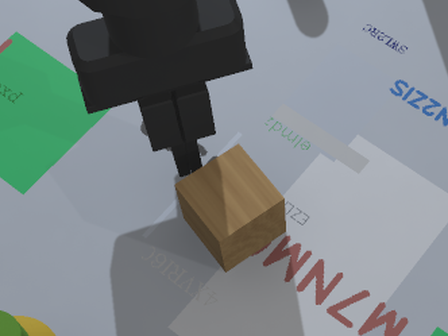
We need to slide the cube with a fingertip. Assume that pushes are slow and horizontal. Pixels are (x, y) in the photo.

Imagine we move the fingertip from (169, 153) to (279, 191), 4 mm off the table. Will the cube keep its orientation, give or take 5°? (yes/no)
no
